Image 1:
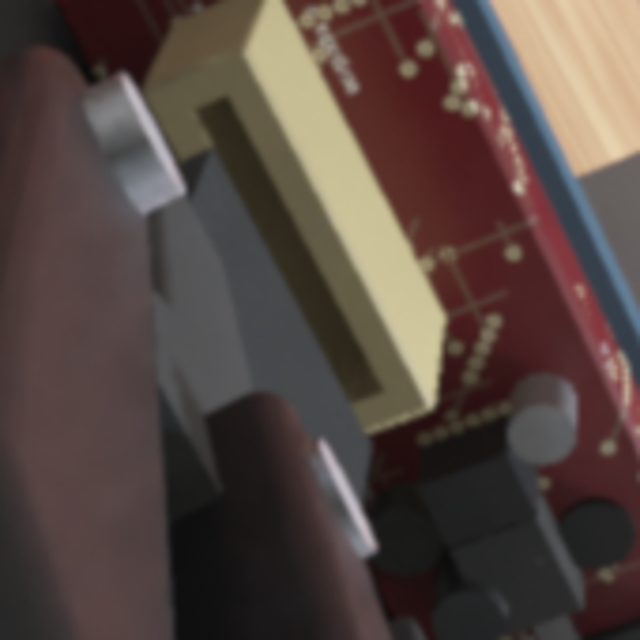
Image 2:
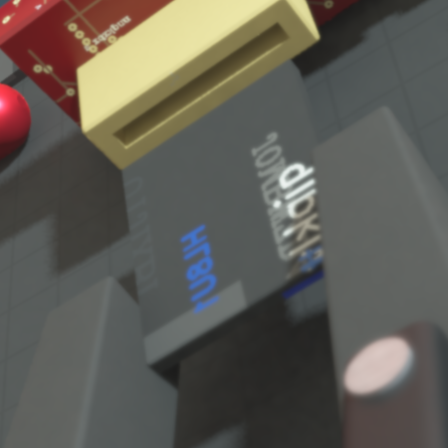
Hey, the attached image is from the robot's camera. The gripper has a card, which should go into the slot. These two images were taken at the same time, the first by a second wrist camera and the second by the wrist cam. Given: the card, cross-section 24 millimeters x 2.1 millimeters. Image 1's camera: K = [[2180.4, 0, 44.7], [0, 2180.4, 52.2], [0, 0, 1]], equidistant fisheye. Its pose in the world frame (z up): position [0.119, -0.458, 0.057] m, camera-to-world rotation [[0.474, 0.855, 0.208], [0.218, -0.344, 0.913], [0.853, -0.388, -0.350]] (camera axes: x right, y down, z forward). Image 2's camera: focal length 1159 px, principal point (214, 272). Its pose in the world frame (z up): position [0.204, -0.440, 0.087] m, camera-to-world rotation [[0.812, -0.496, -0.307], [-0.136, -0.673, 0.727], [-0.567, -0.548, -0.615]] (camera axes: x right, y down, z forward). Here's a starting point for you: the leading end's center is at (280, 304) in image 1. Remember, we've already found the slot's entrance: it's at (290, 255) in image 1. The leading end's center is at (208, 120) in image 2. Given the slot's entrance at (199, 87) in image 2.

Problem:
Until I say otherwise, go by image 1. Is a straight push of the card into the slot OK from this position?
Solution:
Yes. It's lined up and straight, so push it straight in.
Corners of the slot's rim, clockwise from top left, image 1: (190, 111), (227, 94), (385, 392), (348, 405)
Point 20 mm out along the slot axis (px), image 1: (251, 394)
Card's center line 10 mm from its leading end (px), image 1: (261, 376)
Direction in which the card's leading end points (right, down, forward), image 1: [0.22, -0.34, 0.91]
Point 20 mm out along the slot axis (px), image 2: (222, 189)
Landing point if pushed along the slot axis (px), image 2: (200, 85)
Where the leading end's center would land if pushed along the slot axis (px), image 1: (293, 257)
